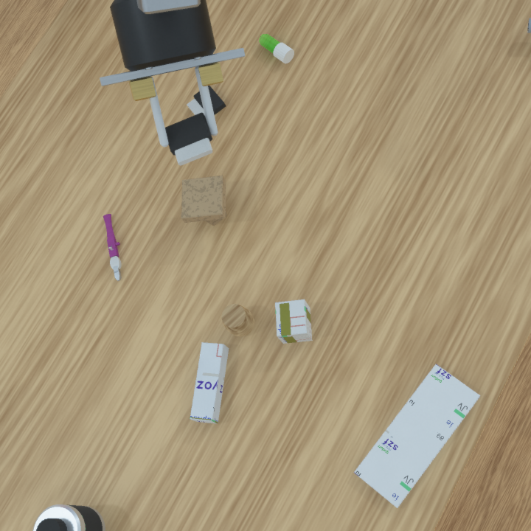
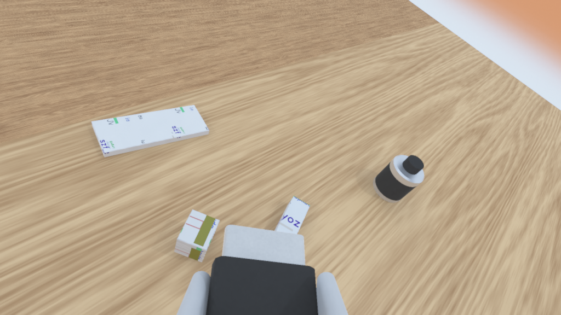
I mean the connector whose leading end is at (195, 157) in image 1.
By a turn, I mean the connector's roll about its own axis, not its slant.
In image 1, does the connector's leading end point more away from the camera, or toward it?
Toward
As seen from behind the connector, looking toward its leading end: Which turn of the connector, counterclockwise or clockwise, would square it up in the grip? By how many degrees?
16° counterclockwise
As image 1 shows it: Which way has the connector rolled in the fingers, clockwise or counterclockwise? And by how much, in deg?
16° counterclockwise
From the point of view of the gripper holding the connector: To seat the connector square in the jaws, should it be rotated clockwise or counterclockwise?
Counterclockwise
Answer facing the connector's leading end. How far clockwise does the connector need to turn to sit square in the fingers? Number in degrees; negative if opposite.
+16
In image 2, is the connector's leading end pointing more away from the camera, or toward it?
Away
